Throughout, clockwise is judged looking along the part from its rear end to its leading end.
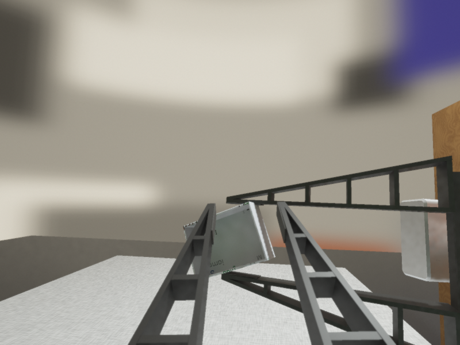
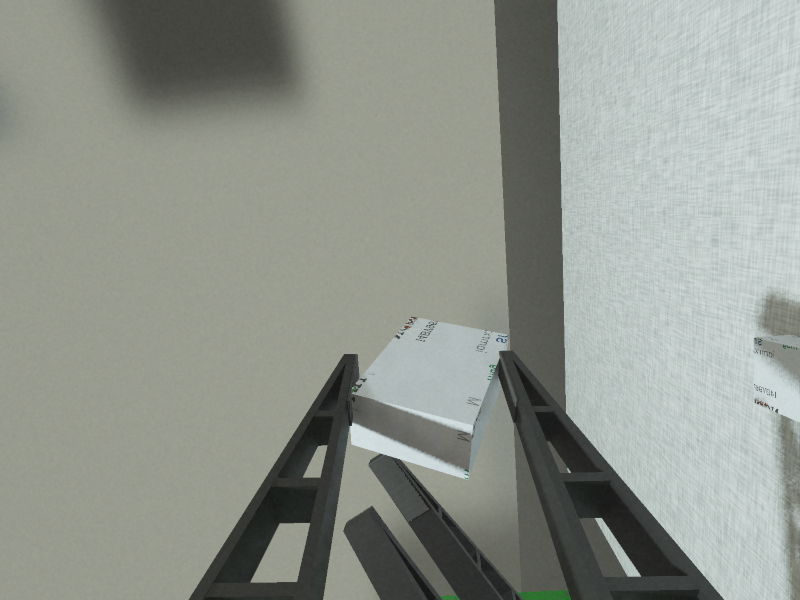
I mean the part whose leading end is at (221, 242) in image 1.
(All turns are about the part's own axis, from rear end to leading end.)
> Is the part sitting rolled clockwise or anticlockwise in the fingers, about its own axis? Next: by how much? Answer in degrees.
clockwise, 22°
